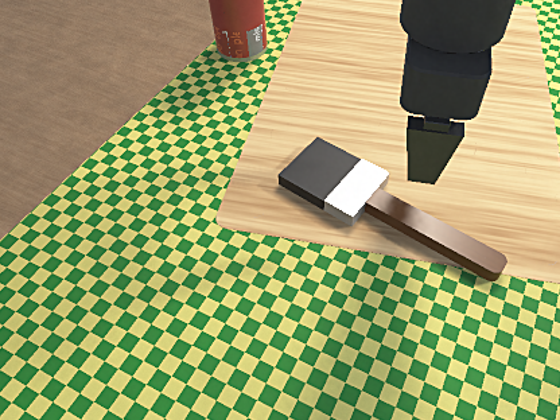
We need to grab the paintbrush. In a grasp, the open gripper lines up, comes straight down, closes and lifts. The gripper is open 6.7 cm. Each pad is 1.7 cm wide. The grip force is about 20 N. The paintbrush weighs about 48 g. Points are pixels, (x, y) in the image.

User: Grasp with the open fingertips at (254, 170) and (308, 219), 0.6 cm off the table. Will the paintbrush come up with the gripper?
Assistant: No.
